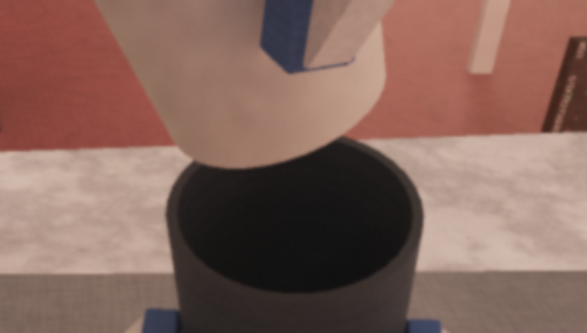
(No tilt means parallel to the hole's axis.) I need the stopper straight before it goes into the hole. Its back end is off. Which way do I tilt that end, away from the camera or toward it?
Toward the camera.

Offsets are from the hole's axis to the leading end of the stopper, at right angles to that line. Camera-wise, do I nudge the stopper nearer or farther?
nearer

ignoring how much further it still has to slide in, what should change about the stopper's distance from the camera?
make it closer

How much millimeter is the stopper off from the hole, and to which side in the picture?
3 mm to the left

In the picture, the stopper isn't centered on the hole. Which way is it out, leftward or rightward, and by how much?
Leftward, 3 mm

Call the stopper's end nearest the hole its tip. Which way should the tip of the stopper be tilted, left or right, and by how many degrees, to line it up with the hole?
Left, 16 degrees

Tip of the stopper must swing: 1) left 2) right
1
